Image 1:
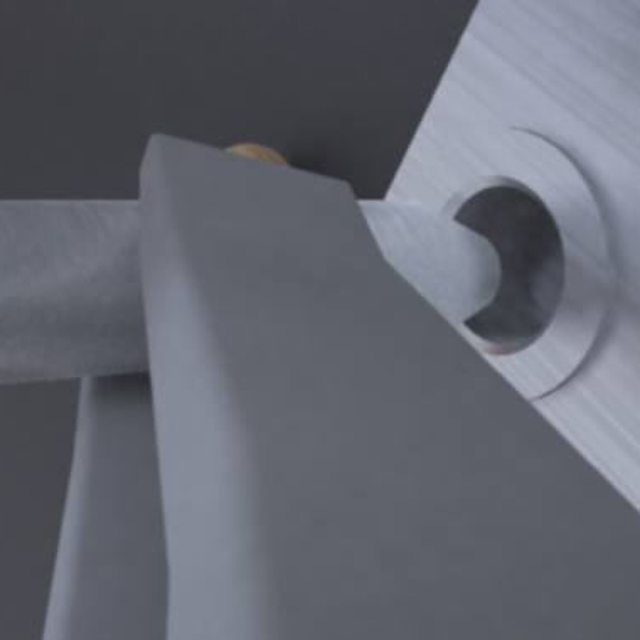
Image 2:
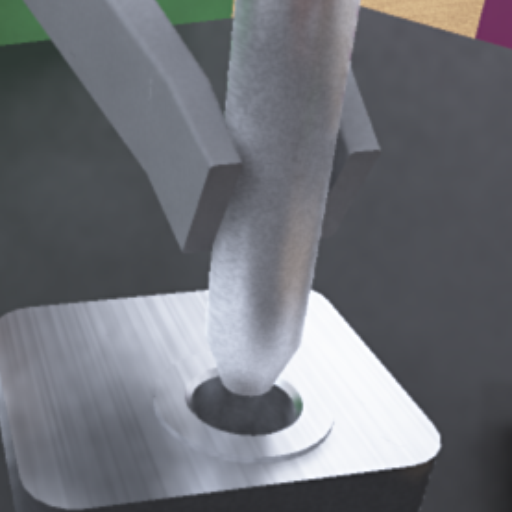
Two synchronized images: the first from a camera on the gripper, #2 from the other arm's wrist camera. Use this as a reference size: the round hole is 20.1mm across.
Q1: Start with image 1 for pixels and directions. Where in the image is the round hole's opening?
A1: (492,265)
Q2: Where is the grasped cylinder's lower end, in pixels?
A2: (471,271)
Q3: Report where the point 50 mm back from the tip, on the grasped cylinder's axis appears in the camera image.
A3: (120,286)
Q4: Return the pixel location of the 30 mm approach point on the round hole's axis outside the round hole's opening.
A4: (303,275)
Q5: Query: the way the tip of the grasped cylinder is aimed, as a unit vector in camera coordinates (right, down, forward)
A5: [0.86, -0.03, 0.52]
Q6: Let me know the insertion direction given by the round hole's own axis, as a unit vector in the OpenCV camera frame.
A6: [0.86, -0.04, 0.51]
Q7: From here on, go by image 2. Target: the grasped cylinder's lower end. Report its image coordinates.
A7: (246,381)
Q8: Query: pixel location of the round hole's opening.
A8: (243,398)
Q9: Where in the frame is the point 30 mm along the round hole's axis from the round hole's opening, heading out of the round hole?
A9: (262,259)
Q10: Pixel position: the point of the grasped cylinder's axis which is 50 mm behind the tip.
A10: (280,122)
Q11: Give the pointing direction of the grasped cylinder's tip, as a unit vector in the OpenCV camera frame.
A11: [0.01, 0.82, 0.58]
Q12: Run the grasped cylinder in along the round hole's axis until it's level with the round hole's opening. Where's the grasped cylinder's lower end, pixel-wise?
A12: (244,397)
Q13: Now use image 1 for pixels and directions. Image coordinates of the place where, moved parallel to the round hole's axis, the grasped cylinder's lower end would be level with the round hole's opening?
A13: (493,270)
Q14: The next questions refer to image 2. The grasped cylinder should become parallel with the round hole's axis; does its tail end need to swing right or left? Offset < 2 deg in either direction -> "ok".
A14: ok
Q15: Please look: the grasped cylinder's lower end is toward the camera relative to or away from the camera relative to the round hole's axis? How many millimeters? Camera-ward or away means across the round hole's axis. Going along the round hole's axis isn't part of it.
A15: away, 1 mm
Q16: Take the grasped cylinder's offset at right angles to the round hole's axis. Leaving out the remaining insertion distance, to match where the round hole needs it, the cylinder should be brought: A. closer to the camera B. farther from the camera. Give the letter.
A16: A
